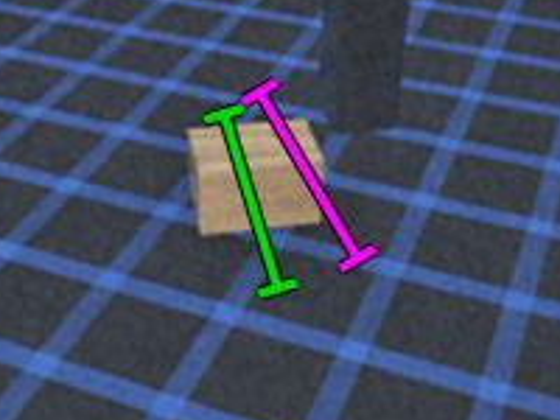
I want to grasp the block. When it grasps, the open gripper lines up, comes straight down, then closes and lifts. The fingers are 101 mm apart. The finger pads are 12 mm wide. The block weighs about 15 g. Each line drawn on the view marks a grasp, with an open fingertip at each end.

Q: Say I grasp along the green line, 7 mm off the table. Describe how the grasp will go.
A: It's held firmly, and lifts cleanly.
